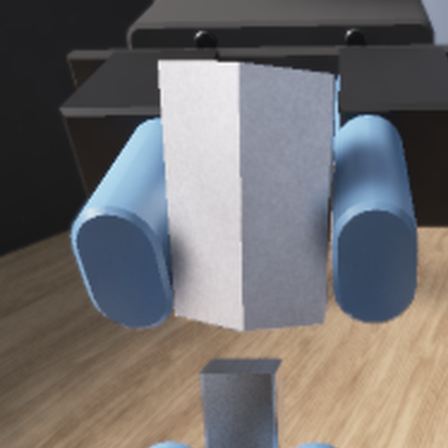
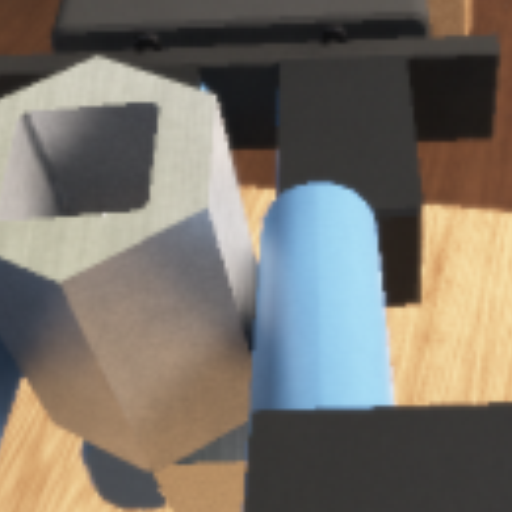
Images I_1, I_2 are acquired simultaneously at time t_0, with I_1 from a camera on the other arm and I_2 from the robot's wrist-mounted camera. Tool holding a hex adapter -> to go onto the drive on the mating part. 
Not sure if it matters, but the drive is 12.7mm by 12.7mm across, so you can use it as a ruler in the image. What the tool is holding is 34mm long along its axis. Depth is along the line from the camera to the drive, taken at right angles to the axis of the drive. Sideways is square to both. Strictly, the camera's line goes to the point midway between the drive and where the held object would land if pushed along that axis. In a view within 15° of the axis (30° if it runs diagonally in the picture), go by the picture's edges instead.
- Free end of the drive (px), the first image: (242, 365)
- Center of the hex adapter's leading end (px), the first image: (255, 311)
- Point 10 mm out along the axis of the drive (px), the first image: (239, 306)
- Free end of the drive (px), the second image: (202, 412)
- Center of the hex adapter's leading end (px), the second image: (164, 366)
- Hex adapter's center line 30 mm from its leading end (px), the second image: (93, 190)
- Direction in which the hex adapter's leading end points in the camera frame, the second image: [0.08, 0.62, 0.78]
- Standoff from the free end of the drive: 9.5 mm
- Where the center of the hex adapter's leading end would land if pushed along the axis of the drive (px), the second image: (178, 401)
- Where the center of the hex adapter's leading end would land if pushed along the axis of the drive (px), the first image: (258, 367)

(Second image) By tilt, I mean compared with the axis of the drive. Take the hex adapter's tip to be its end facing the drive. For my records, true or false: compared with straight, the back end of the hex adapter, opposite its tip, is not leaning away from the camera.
False

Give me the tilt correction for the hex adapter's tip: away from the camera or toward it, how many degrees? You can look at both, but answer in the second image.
Away from the camera, 6°

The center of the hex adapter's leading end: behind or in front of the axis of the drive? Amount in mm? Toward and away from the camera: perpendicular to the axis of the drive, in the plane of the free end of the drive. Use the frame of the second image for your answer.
Behind, 2.5 mm

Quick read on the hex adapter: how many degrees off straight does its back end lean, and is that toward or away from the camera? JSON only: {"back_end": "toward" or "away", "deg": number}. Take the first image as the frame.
{"back_end": "toward", "deg": 6}

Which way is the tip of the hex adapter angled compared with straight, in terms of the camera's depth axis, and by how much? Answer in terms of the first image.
Away from the camera, 6°

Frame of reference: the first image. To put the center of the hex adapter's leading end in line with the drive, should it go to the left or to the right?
Left

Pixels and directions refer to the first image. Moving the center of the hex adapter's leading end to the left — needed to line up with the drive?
Yes
